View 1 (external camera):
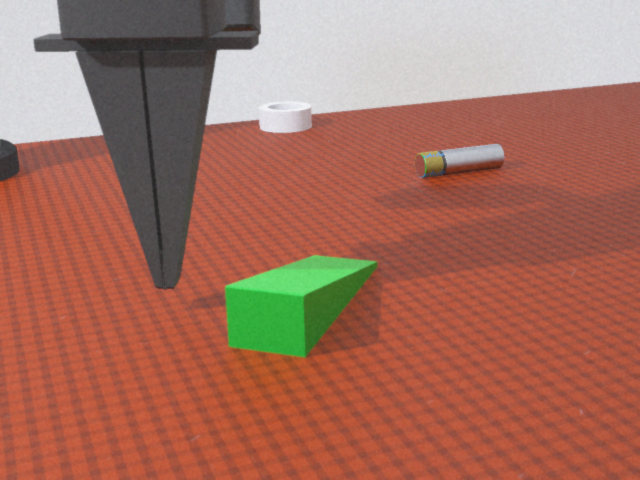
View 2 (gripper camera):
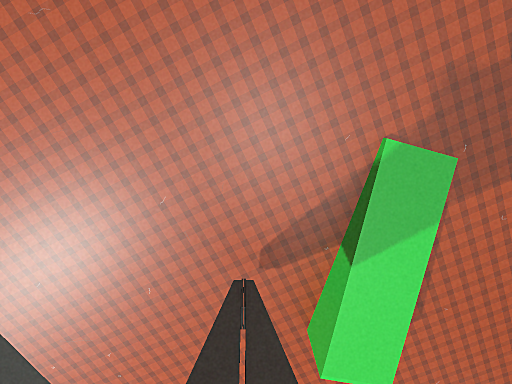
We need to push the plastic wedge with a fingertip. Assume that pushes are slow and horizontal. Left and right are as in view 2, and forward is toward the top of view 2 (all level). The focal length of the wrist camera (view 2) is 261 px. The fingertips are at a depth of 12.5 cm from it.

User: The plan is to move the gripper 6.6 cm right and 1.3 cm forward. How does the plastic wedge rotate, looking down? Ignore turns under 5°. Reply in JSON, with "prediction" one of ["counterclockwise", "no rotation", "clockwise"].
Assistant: {"prediction": "clockwise"}
